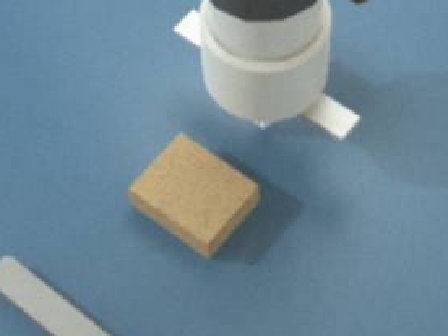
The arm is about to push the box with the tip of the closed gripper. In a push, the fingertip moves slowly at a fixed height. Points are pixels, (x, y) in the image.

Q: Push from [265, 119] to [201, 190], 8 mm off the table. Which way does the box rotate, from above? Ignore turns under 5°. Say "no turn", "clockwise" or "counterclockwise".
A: no turn
